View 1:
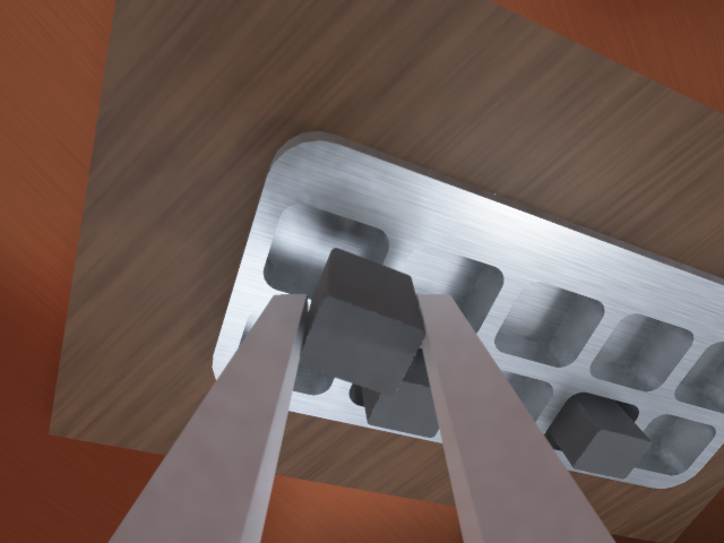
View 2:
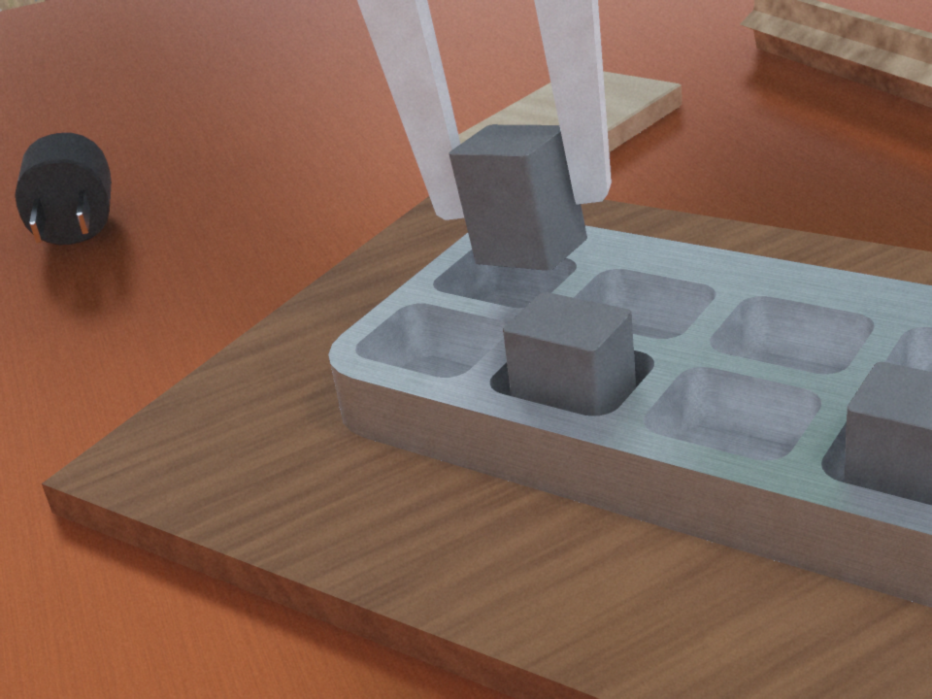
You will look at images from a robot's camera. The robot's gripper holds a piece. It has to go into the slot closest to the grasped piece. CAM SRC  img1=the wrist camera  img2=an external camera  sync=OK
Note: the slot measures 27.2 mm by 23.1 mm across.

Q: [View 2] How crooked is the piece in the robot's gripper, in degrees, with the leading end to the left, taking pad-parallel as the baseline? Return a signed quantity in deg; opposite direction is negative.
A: 0.0
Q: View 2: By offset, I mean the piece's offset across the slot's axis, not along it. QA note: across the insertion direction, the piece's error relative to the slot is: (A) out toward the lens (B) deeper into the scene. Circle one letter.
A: A
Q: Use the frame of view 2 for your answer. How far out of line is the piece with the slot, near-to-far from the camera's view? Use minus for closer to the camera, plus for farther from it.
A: -6.2 mm
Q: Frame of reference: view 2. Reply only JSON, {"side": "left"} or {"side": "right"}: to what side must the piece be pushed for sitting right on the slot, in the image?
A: {"side": "left"}
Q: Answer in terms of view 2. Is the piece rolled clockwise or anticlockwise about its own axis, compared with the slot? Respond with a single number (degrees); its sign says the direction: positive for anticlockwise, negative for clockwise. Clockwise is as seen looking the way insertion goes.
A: -1.3
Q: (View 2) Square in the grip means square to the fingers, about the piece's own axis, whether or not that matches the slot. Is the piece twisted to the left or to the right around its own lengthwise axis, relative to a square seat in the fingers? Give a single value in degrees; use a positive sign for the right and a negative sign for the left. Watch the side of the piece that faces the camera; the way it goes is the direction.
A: -22.0
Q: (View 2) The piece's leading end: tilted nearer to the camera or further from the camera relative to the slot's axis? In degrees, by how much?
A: Nearer, 3.6°
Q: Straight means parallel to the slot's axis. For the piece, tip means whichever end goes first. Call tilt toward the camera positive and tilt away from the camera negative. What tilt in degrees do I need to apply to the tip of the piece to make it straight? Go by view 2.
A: -3.6°
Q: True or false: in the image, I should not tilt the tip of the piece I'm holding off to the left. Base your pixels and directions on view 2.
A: False
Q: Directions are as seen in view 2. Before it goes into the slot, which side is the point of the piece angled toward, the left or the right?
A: It's angled toward the right.
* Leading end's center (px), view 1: [360, 290]
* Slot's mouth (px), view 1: [326, 259]
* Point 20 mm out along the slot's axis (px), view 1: [330, 298]
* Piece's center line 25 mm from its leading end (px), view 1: [360, 348]
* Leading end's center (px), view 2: [531, 250]
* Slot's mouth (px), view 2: [504, 274]
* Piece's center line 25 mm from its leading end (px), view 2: [507, 140]
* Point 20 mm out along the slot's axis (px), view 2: [494, 191]
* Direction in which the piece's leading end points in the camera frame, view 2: [0.22, 0.86, 0.46]
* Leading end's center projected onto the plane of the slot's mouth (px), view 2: [534, 285]
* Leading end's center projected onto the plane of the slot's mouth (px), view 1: [357, 275]
